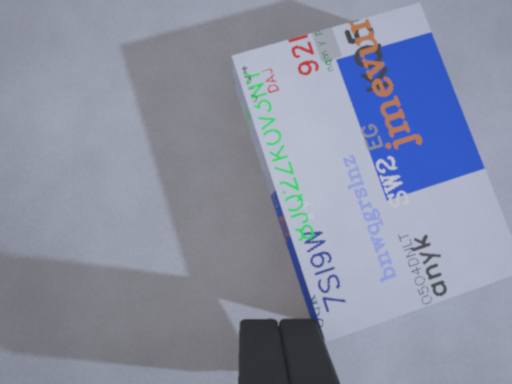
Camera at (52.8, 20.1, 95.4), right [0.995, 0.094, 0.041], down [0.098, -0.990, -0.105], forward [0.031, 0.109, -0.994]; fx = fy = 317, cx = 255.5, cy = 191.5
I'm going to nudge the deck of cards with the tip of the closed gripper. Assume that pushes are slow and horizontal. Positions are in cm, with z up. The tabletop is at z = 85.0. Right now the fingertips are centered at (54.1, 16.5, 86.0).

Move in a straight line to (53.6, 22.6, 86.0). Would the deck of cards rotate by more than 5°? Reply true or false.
true
